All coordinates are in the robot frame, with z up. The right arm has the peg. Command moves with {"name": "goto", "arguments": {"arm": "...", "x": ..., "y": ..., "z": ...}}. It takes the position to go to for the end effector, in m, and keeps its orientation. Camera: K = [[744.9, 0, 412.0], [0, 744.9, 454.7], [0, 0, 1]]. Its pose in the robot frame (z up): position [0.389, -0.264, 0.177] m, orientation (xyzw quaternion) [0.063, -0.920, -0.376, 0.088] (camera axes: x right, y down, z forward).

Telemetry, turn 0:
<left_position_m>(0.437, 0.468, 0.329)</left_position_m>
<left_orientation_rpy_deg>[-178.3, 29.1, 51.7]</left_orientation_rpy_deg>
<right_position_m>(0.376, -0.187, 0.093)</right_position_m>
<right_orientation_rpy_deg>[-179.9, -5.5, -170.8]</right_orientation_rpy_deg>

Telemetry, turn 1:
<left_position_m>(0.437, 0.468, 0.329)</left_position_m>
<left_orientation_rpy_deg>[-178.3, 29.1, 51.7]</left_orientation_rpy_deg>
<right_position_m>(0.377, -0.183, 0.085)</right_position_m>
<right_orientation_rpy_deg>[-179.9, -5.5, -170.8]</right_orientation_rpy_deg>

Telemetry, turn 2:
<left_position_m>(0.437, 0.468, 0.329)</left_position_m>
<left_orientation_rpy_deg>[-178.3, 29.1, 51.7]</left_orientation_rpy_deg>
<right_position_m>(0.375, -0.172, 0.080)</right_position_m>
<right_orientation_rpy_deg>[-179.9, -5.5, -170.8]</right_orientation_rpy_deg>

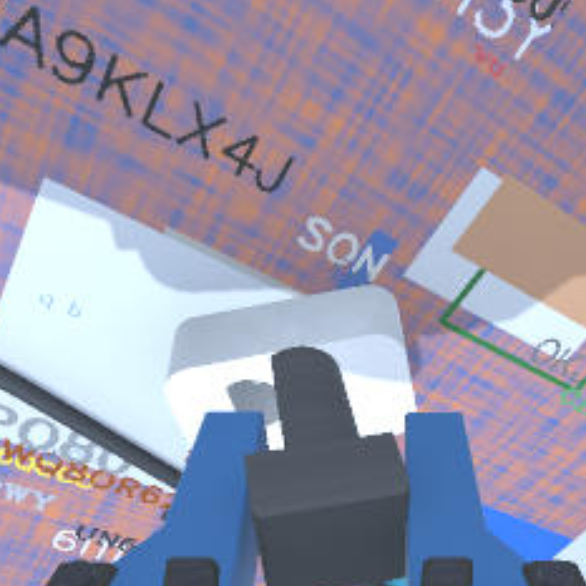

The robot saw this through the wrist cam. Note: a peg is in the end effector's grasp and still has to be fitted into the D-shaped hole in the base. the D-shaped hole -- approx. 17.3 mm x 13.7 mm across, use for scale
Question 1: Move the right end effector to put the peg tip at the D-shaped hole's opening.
{"name": "goto", "arguments": {"arm": "right", "x": 0.384, "y": -0.130, "z": 0.040}}
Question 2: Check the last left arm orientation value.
[-178.3, 29.1, 51.7]
